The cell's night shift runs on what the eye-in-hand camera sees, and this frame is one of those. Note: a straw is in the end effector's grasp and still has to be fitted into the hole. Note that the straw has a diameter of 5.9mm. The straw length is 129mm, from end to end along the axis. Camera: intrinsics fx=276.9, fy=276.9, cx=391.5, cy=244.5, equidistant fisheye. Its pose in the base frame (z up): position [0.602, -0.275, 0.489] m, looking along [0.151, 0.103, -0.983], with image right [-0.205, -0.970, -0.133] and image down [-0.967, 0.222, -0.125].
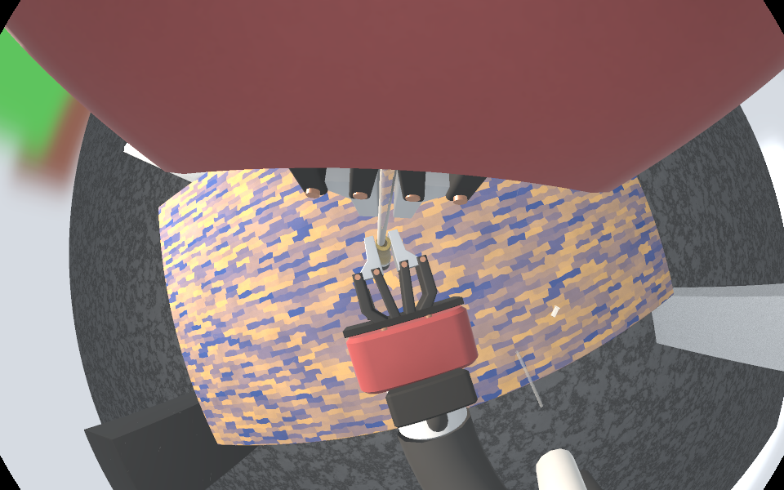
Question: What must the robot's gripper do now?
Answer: Shift the straw 1.9 mm right and 0.8 mm toward the bottom of the picture. Then guide it straight in.
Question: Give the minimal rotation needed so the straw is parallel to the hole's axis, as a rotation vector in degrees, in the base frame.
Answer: [-1, 0, 0]
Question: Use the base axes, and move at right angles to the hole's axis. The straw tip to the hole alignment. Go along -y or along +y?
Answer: -y
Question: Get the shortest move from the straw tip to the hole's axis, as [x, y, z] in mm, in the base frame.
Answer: [-1.1, -1.7, -0.3]
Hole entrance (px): [383, 243]
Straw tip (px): [380, 242]
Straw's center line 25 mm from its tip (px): [381, 234]
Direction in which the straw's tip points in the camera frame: [-0.06, 0.19, 0.98]
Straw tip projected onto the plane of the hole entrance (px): [380, 242]
